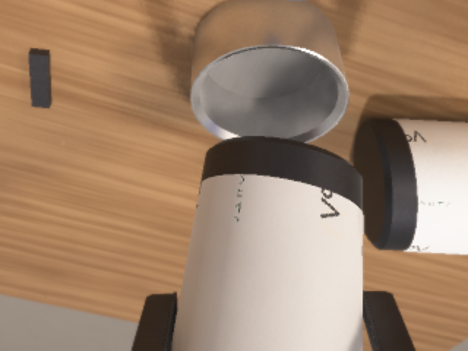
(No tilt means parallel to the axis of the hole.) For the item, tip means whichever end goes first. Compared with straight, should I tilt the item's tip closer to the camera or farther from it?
Farther from the camera.
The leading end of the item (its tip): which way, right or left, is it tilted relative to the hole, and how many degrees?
Right, 11°
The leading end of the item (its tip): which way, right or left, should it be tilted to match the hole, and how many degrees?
Left, 11°
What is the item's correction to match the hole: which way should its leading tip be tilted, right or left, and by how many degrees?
Left, 11 degrees
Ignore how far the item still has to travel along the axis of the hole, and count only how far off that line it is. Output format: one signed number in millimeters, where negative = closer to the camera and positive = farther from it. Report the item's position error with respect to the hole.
-5
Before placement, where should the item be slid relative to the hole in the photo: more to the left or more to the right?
It should be slid more to the left.
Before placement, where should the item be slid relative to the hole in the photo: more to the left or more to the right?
It should be slid more to the left.
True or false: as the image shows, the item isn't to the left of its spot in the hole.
True
